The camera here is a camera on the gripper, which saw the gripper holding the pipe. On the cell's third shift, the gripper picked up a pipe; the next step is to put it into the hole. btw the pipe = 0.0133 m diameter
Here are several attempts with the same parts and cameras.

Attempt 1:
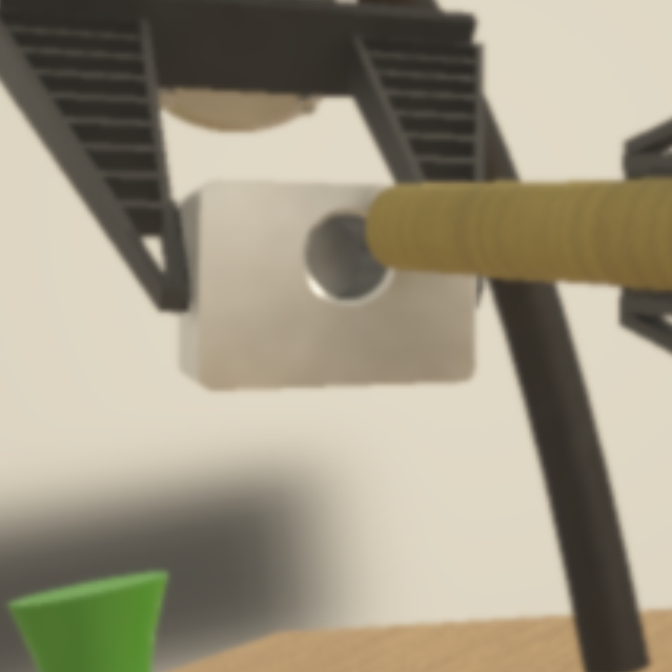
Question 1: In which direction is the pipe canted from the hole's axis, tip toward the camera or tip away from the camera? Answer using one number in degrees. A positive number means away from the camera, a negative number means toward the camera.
-20
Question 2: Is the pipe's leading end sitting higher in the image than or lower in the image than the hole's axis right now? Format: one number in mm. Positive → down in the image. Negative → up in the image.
-3
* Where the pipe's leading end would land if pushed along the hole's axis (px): [391, 228]

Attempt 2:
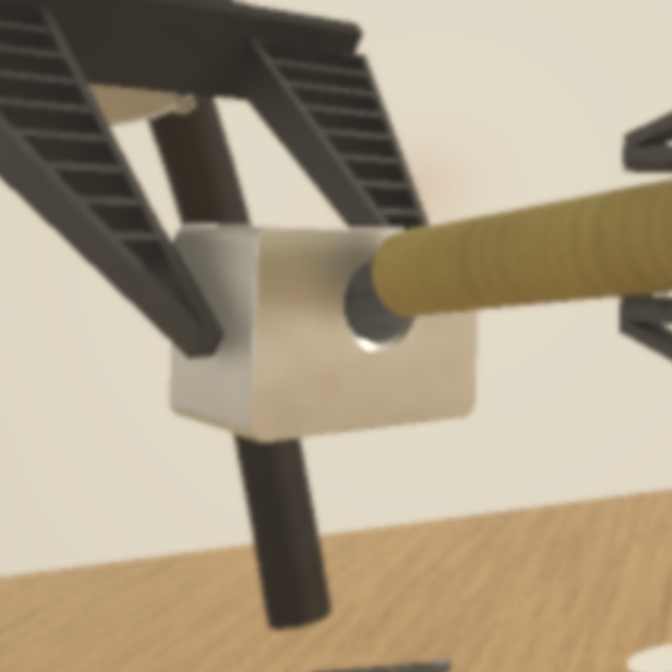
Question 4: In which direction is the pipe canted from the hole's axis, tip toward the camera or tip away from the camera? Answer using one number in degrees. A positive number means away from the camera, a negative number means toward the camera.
3
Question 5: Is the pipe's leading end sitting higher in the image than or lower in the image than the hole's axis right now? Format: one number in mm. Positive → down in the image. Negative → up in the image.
-5
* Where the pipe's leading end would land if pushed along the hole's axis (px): [382, 271]

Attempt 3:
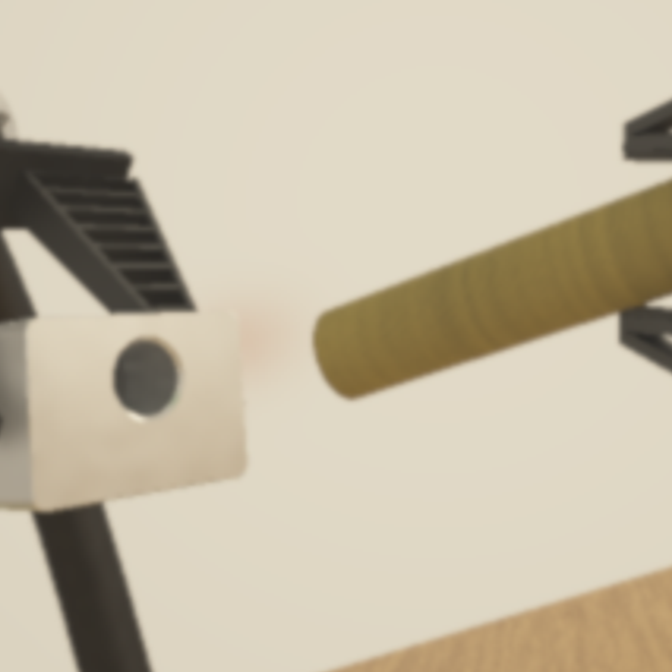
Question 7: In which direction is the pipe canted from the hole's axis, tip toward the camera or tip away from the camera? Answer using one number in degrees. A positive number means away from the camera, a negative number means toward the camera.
-11
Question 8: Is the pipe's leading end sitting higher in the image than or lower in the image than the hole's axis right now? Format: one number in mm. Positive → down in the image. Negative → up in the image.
-1
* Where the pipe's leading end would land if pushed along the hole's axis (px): [117, 378]

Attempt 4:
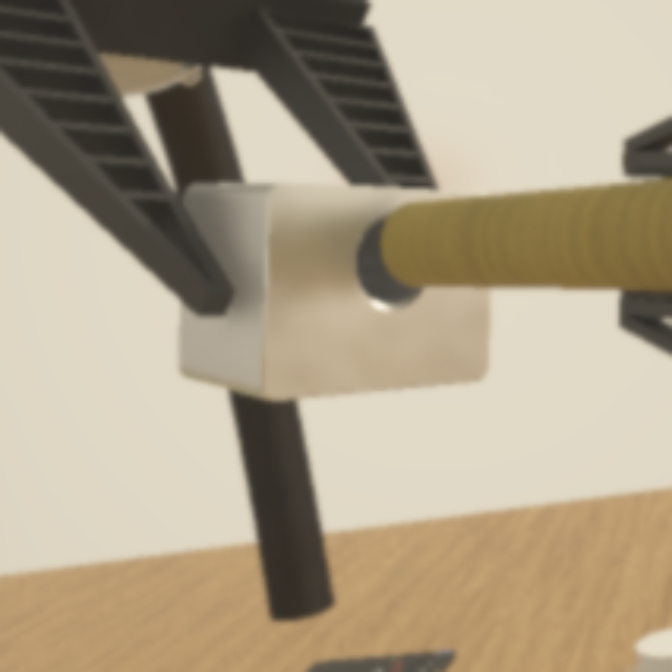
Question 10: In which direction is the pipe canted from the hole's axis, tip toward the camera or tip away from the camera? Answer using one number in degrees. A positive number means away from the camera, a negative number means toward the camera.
4
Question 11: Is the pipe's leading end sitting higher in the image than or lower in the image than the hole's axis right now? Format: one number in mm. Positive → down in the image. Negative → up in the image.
-3
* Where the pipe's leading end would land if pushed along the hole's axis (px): [406, 243]

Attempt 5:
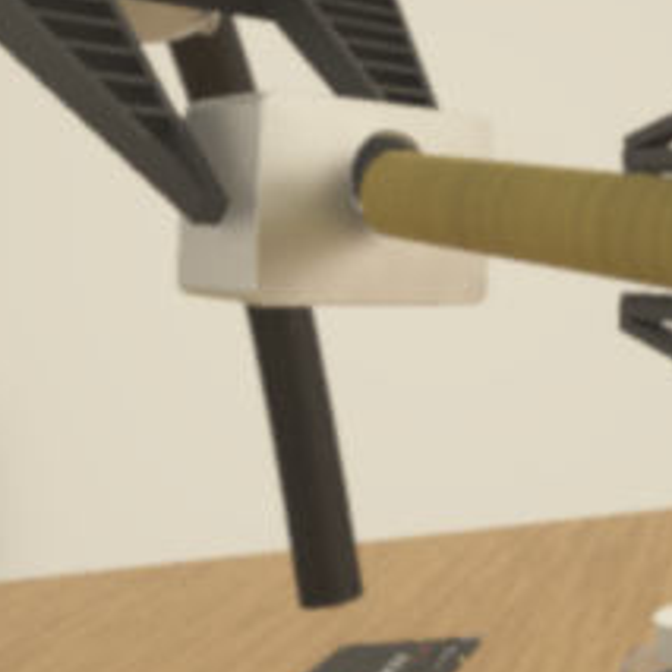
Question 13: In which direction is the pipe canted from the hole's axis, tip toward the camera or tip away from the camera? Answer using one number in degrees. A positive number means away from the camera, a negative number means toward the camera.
-4
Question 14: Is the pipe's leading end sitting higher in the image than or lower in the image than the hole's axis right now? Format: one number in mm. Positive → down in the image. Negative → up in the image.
3
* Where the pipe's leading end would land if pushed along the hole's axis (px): [380, 194]

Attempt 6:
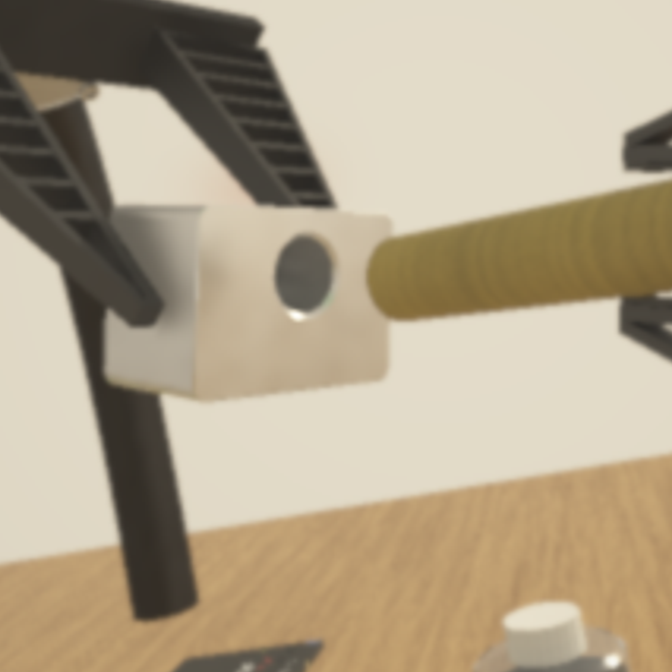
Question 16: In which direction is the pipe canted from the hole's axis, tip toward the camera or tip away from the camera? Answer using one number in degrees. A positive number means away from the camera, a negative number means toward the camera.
8
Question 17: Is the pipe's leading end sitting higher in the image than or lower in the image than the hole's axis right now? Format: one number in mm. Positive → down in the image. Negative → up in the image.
0
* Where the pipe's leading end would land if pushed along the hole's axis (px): [284, 271]

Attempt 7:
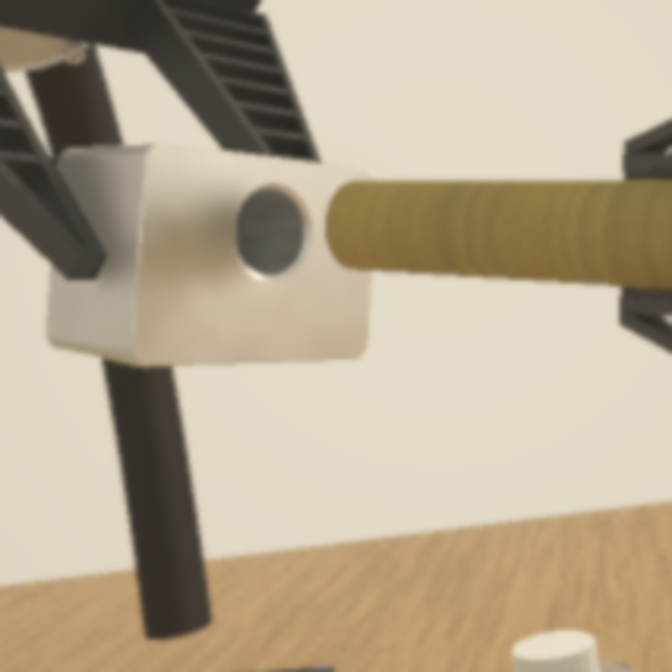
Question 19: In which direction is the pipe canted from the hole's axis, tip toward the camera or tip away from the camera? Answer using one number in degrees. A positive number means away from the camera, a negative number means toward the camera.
-7
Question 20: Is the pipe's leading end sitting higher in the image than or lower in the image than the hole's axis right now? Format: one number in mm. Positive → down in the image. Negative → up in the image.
-2
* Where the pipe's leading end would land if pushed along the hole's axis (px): [294, 223]
